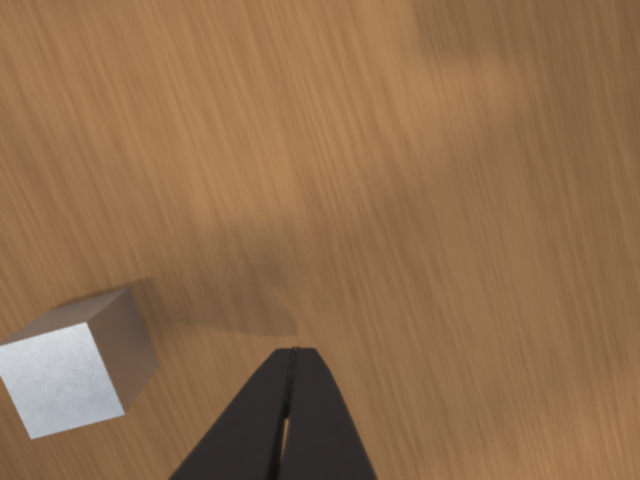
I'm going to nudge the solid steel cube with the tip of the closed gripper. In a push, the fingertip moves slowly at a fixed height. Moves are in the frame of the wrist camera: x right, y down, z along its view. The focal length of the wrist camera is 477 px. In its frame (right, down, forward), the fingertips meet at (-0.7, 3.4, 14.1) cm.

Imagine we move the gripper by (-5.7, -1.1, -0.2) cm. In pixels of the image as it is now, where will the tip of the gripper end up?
(101, 316)

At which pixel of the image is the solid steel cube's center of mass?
(83, 358)

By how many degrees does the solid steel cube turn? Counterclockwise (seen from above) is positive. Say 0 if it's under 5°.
37

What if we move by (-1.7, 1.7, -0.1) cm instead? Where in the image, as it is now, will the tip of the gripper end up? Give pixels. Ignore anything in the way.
(236, 413)

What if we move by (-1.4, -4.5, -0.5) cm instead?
(246, 198)

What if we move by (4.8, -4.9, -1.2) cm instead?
(470, 183)
